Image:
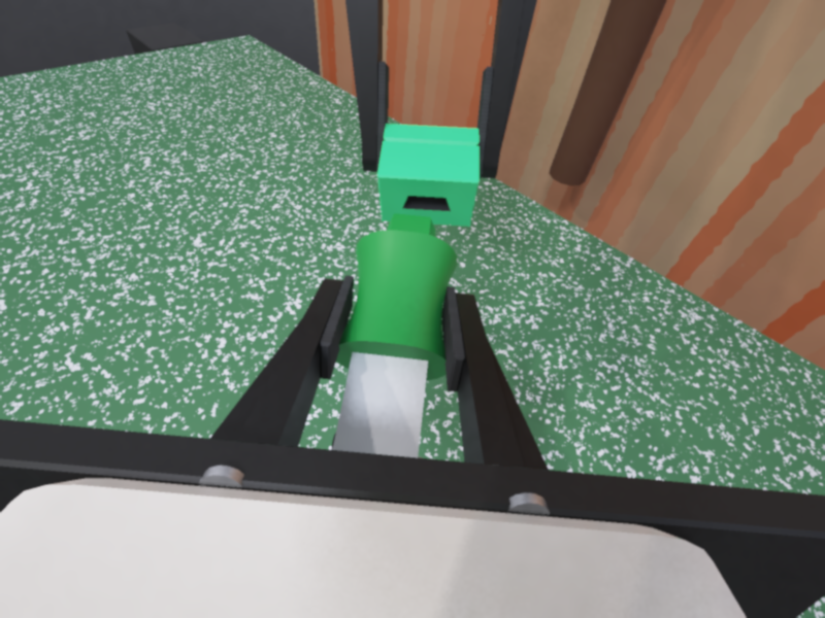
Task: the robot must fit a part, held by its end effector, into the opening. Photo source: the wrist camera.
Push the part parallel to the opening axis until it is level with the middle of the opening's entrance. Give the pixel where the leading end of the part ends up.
(414, 200)
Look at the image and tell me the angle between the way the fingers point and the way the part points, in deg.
31
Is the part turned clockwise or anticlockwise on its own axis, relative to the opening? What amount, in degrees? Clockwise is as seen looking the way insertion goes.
1 degree clockwise
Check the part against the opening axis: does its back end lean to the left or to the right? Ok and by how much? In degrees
2 degrees left
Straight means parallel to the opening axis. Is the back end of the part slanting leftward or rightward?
It slants leftward.
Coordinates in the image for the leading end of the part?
(412, 220)
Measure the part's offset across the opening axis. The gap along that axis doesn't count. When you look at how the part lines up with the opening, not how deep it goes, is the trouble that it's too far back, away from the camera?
No
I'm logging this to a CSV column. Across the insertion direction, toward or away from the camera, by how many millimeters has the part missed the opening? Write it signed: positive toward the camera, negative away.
0.9
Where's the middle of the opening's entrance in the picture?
(426, 203)
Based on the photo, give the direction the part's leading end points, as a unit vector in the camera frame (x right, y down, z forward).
[0.12, -0.87, 0.48]
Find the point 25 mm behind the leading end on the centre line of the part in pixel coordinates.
(400, 295)
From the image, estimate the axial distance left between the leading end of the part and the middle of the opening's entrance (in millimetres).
8.0
